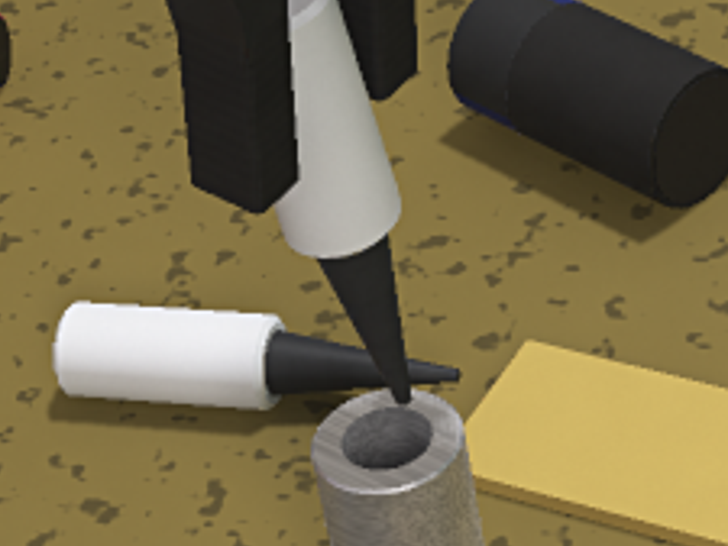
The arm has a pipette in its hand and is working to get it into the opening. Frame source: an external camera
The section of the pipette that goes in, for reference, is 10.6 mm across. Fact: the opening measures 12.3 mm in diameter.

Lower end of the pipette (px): (404, 400)
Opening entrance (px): (387, 438)
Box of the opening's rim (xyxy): [341, 407, 432, 470]
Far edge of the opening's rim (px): (381, 408)
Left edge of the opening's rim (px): (341, 447)
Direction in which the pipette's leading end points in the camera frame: [0.21, 0.81, 0.55]
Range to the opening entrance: 41.1 cm
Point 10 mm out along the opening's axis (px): (375, 381)
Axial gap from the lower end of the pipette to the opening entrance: 8.1 mm
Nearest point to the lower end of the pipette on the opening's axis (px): (378, 392)
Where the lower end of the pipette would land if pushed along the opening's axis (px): (412, 446)
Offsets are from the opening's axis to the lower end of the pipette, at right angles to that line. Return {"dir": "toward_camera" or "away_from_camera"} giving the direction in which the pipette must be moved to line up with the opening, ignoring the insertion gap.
{"dir": "away_from_camera"}
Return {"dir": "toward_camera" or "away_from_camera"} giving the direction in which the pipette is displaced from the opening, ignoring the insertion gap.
{"dir": "toward_camera"}
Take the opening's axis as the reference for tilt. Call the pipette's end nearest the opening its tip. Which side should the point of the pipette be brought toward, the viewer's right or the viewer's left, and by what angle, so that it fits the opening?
The viewer's left, 6°
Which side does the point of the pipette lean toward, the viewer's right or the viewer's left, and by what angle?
The viewer's right, 6°
